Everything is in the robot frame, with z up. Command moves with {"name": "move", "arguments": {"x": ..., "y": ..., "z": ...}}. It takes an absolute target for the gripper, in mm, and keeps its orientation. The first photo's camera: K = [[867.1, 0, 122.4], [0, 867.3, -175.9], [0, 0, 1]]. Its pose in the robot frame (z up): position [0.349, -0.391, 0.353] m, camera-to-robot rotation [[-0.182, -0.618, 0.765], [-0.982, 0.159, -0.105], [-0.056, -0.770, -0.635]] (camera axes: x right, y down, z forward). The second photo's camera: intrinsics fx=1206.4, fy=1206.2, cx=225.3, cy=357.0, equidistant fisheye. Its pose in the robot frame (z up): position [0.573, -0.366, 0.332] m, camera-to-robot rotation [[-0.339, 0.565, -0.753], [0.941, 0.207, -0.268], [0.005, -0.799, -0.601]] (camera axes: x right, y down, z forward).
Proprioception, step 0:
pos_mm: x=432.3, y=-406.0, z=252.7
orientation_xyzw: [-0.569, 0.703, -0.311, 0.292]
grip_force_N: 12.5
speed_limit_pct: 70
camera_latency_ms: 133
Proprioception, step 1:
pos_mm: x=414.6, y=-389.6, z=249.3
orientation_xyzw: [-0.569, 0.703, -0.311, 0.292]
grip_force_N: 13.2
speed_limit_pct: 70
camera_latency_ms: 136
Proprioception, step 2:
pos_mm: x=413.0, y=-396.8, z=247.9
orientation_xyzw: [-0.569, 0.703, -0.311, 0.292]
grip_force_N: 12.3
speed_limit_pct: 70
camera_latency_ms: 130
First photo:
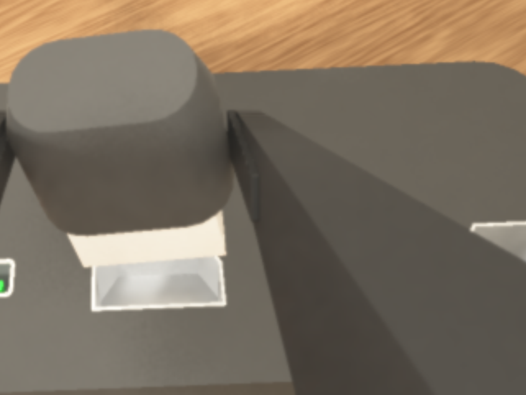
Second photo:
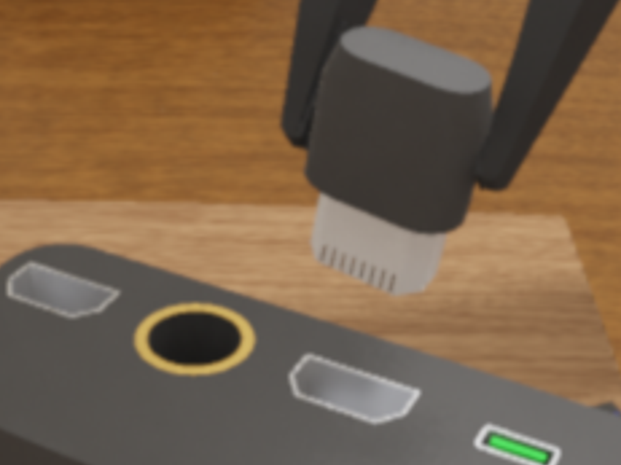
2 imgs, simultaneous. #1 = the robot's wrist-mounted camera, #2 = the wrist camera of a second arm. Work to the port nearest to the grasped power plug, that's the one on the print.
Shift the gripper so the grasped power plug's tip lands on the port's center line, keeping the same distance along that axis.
{"name": "move", "arguments": {"x": 416.7, "y": -397.4, "z": 247.9}}
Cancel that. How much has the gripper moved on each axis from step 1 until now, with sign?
x=-1.6, y=-7.2, z=-1.4
